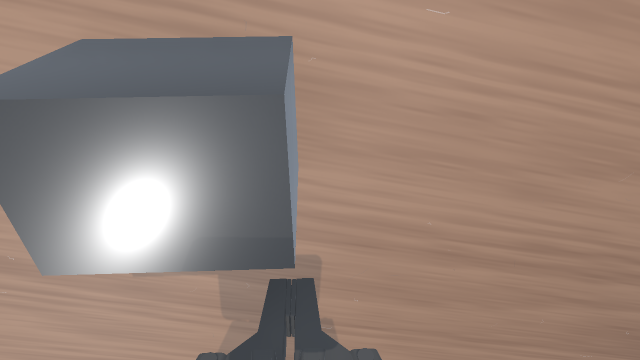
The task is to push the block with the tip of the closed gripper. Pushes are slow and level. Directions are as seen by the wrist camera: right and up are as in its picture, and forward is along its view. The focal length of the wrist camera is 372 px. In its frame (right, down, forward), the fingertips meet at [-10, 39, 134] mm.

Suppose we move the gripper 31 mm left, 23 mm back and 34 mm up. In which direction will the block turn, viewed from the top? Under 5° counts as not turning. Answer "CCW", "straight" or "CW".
straight

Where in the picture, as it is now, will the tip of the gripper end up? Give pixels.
[184, 198]

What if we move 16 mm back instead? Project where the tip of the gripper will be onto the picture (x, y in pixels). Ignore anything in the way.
[288, 304]

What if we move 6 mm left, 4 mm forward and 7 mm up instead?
[277, 266]

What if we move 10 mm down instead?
[292, 318]
